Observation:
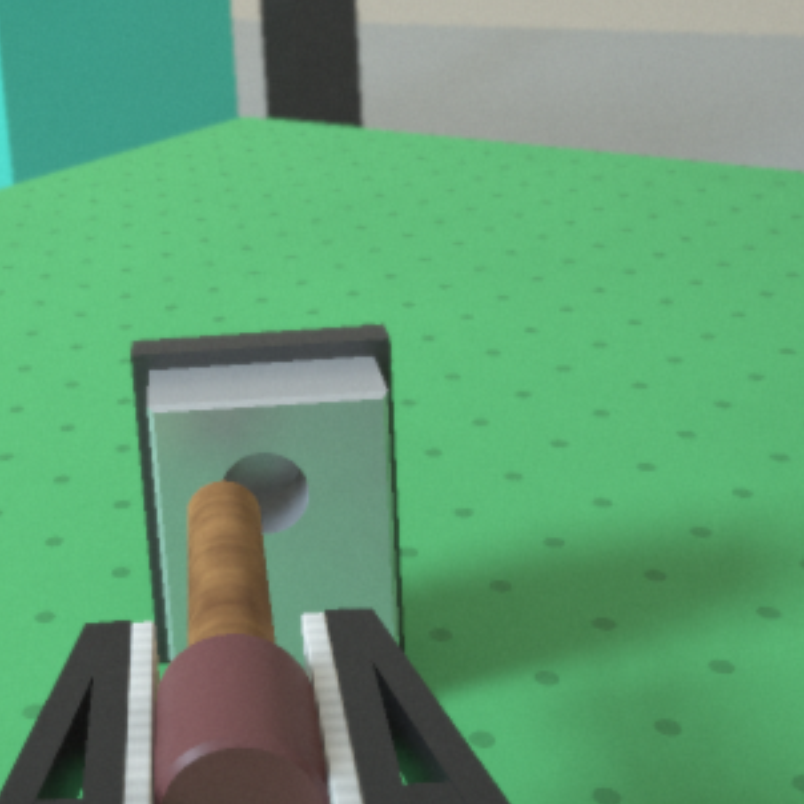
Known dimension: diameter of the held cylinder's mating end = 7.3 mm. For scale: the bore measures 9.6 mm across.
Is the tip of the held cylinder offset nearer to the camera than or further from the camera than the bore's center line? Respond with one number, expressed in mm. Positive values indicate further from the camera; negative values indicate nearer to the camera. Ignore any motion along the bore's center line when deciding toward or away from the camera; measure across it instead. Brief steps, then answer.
Leading end at [223, 514], bore at [264, 493]
Gap along the axis ≈ 9.5 mm
Pushed straight in, it lands at [220, 471]
Its miss has a component of 25.6 px nearer to the camera
Scale that way ≈ 8.58 px/mm
Offset = 25.6 / 8.58 = 3.0 mm
Answer: -3.0
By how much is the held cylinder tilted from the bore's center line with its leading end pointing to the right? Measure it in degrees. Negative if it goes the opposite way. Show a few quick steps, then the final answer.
Leading end at [223, 514]
30 mm back along its center line: [235, 699]
If it were straight, that would be at [237, 699]
The difference has a component of 2.3 px to the left
At about 12.77 px/mm, that's 2.3 / 12.77 = 0.2 mm
Its tail end leans asin(0.2 / 30) = 0° that way
Answer: 0
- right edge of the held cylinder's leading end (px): [260, 511]
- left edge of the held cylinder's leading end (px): [187, 517]
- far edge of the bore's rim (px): [268, 533]
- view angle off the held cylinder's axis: 28°
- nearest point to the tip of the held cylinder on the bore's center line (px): [270, 537]
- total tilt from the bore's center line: 0°
